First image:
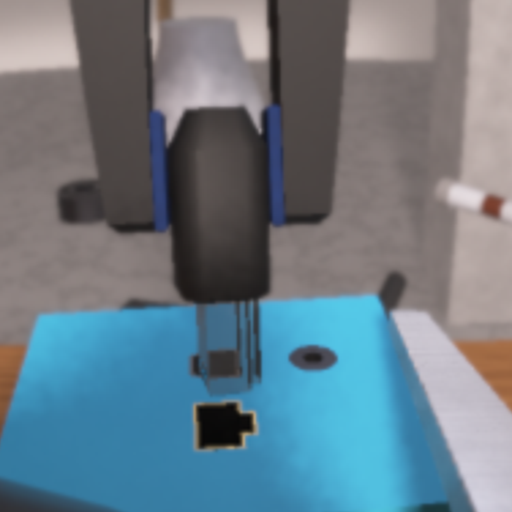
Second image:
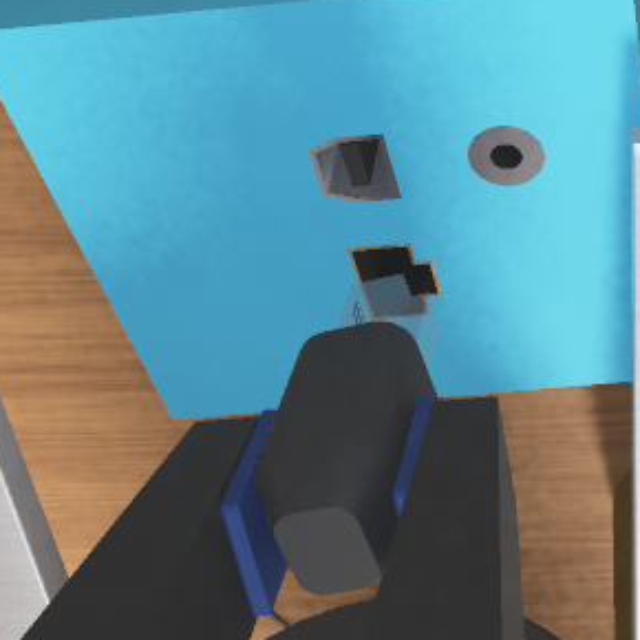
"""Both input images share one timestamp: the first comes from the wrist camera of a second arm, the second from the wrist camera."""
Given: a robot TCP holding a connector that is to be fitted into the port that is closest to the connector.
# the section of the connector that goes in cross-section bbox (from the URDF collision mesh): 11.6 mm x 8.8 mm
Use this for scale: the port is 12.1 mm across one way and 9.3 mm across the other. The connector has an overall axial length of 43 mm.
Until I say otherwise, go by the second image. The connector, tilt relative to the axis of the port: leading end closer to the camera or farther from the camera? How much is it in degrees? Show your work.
Leading end at (392, 317)
30 mm back along its center line: (350, 468)
If it were straight, that would be at (363, 516)
The difference has a component of 39.7 px closer to the camera
At about 5.64 px/mm, that's 39.7 / 5.64 = 7.0 mm
Its tail end leans asin(7.0 / 30) = 13° that way, so its leading end points farther from the camera
Answer: Farther, 13 degrees
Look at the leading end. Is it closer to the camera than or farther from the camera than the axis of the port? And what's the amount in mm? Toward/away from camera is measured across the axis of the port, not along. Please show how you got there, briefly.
The second image: leading end at (392, 317), port at (390, 282)
The first image: leading end at (224, 382), port at (218, 425)
Let g be the gap along the axis, d the offset away from the second image's camera, and s the offset to the right in the second image
s ≈ 1.0 mm
In the second image it looks 4.2 mm out along the axis: 0.71 g + 0.71 d = 4.2
In the first image it looks 6.6 mm out along the axis: 0.81 g - 0.56 d - 0.19 s = 6.6
Solving: g = 7.4 mm, d = -1.5 mm
Answer: Closer, 1.5 mm
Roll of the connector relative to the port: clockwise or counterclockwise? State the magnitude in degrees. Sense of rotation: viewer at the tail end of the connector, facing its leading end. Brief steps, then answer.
Across its leading end, its midline runs from (359, 324) to (426, 310)
Matched to the port, that would run from (357, 320) to (428, 314)
So it's rolled about 8° counterclockwise
Answer: Counterclockwise, 8 degrees
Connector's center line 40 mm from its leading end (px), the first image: (214, 126)
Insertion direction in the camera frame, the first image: [0.01, 0.88, 0.47]
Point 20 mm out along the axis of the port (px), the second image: (371, 401)
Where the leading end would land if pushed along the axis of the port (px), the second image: (398, 276)
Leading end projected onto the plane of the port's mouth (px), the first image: (226, 420)
